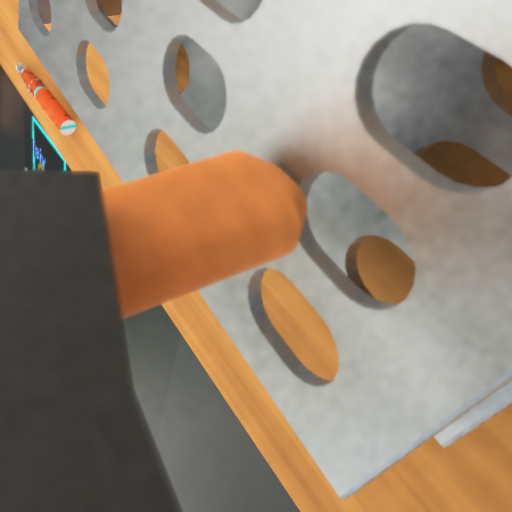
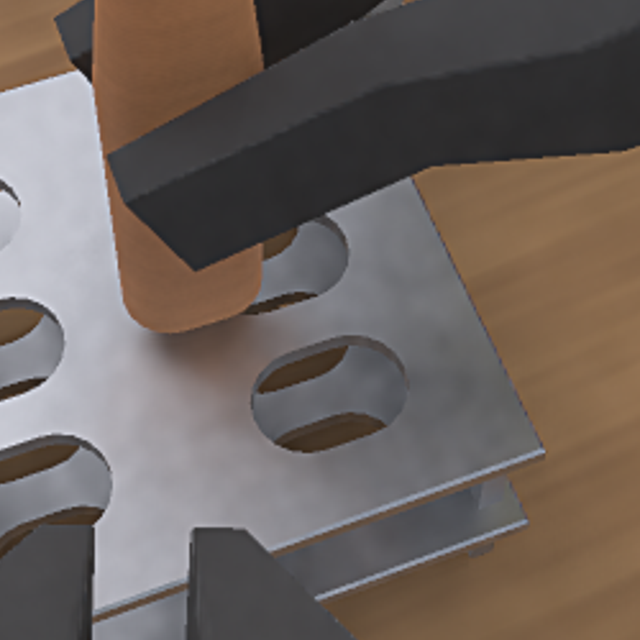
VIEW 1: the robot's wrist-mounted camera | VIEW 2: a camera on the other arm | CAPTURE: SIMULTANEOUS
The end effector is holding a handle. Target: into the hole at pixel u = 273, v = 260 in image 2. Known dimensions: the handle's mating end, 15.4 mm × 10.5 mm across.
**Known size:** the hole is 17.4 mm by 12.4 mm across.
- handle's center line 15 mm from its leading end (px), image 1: (181, 227)
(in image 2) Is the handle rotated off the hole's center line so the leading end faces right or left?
left
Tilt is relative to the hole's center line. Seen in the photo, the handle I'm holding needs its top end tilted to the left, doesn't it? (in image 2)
Yes
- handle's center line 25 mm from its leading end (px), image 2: (185, 178)
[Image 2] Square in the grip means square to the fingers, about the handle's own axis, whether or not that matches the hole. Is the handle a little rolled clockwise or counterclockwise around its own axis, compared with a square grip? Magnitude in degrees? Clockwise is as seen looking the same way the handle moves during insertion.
0.0°
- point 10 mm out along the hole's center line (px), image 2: (269, 211)
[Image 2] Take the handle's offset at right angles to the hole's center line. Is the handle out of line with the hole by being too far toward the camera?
Yes
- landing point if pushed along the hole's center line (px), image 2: (193, 303)
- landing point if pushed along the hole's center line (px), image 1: (282, 193)
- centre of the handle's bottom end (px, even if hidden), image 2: (193, 301)
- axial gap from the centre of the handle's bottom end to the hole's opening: 0.4 mm
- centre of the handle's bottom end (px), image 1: (280, 193)
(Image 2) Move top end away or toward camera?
away
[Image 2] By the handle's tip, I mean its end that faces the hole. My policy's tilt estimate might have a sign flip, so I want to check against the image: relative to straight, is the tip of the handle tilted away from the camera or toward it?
The tip is tilted away from the camera.
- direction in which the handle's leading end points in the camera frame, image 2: [-0.07, 0.49, 0.87]
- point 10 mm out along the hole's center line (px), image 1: (275, 261)
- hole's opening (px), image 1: (345, 239)
